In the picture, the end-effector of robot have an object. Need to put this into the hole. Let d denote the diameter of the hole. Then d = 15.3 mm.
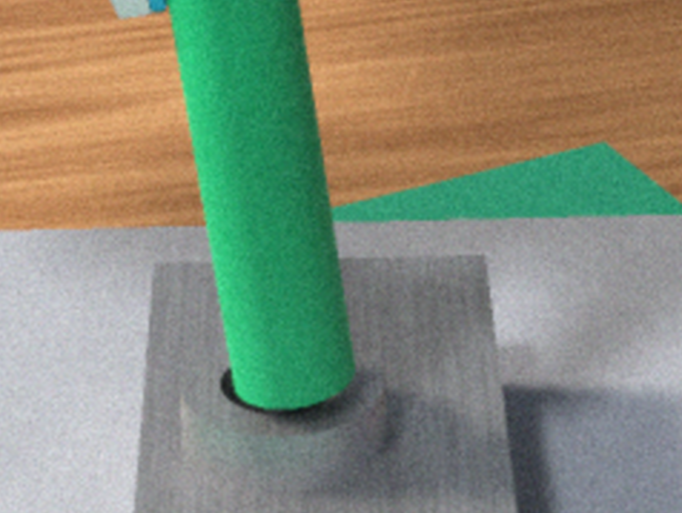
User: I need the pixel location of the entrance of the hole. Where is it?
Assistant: (282, 381)
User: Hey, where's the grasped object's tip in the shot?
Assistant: (294, 376)
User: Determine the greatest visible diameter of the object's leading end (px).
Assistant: 123 px
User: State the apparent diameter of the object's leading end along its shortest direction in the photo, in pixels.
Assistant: 62 px
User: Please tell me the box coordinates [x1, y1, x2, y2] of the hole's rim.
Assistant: [220, 349, 343, 414]
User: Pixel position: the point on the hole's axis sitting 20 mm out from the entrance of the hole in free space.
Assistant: (278, 239)
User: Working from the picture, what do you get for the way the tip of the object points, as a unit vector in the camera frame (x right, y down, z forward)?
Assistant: [0.12, 0.91, 0.39]
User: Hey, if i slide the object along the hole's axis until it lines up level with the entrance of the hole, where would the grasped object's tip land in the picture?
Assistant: (295, 396)
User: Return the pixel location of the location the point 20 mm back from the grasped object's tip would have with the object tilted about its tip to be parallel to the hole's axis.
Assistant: (291, 232)
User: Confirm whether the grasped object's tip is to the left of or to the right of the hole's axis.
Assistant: Right
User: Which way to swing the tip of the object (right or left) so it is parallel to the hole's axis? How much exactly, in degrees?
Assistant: Left, 7°
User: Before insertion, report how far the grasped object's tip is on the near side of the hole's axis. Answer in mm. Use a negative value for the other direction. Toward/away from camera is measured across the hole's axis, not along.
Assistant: 3.5
